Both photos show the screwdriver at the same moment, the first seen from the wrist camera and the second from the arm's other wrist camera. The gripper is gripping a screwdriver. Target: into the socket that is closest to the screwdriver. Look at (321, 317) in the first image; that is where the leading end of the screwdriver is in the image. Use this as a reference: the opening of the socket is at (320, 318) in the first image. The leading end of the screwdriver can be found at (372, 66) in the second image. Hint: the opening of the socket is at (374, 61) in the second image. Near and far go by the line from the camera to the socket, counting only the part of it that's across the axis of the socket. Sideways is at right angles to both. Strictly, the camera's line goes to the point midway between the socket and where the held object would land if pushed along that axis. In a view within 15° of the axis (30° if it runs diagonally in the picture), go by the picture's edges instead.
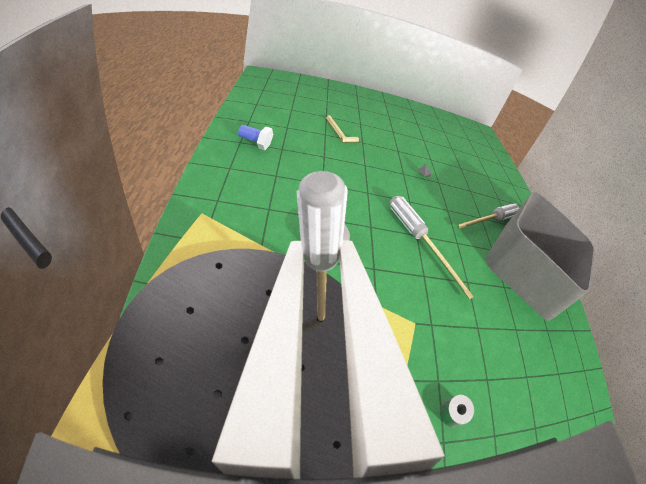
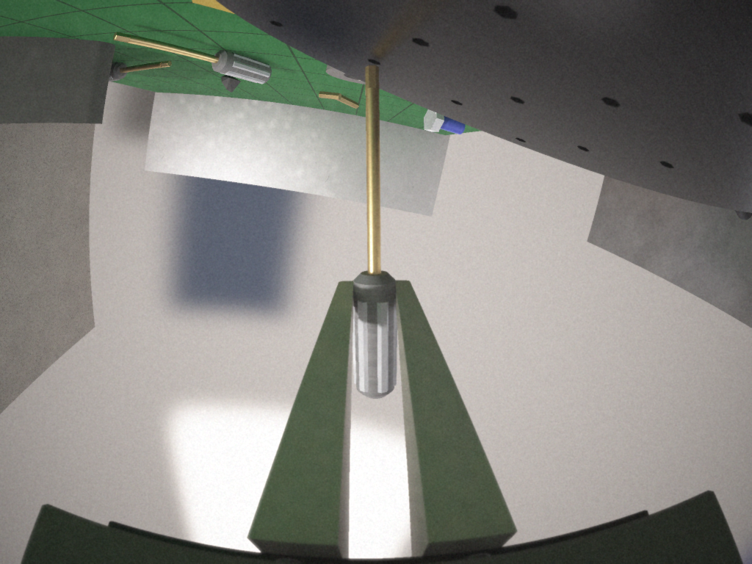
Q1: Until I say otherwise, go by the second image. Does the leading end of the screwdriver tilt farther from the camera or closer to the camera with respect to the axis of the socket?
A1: Farther
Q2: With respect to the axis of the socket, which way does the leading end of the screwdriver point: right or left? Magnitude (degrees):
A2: Left, 20°
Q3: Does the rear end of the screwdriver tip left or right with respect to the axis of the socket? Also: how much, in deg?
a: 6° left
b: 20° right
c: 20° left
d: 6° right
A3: b
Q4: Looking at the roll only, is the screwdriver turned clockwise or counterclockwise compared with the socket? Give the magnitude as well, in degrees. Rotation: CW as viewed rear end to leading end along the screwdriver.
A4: Can't tell exactly from this view: somewhere between 1° counterclockwise and 36° counterclockwise. I'd look again from closer, or from another side.
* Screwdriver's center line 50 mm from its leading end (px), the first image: (321, 288)
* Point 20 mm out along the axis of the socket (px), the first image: (330, 308)
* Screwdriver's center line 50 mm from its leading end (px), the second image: (373, 187)
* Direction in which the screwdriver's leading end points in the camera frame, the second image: [-0.01, -0.97, -0.23]
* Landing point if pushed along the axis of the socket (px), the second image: (374, 61)
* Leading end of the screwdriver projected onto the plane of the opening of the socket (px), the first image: (320, 318)
